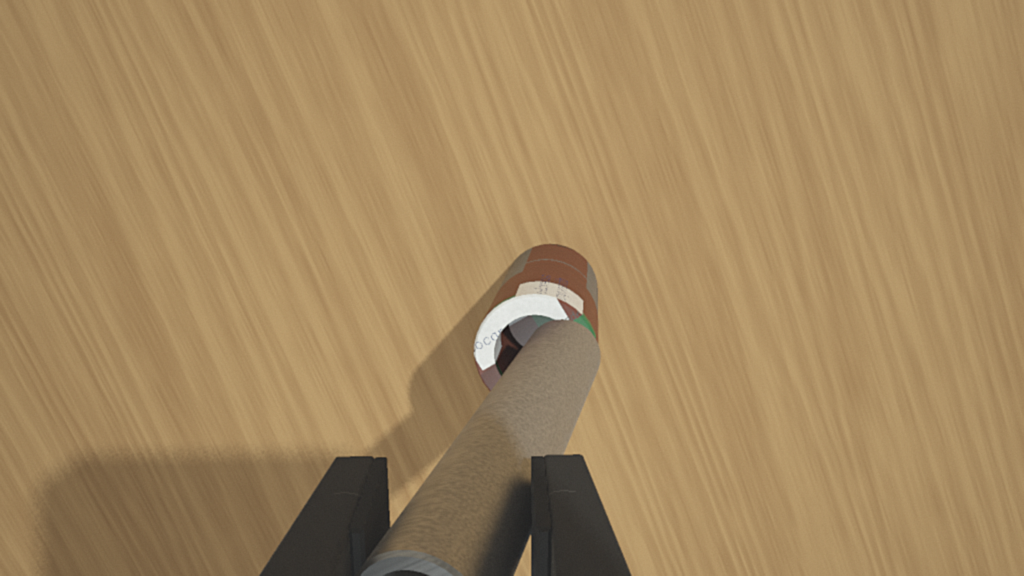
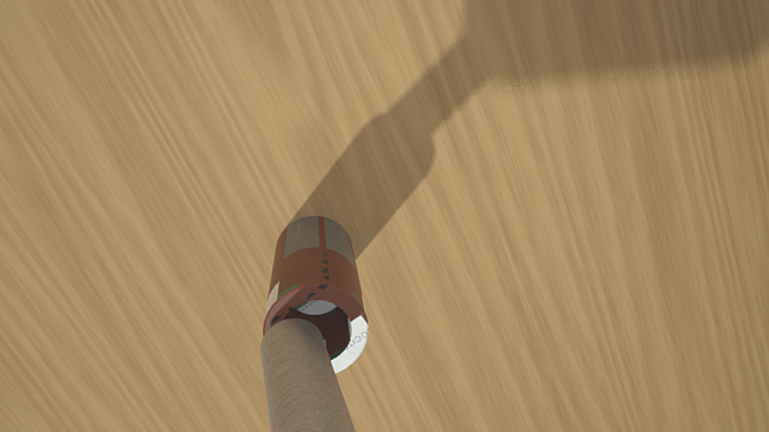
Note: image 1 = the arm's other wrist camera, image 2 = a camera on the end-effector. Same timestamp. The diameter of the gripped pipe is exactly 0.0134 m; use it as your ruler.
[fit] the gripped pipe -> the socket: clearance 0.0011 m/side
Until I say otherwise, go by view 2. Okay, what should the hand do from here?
Swing the gripped pipe's back end 8.2 degrees left, pivoting on its leading end. Move the gripped pipe 5.1 mm right and 1.7 mm to the near side. Then slide it straight in.
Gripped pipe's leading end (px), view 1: (563, 354)
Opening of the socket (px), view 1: (535, 355)
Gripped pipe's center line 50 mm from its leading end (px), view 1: (485, 492)
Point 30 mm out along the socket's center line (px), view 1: (520, 421)
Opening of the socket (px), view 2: (316, 332)
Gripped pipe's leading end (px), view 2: (292, 346)
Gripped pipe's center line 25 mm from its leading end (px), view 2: (309, 416)
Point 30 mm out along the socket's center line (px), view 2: (318, 418)
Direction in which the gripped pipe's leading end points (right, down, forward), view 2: [-0.27, -0.27, 0.92]
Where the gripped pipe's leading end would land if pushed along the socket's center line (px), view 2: (292, 339)
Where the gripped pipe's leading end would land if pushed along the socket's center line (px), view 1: (564, 349)
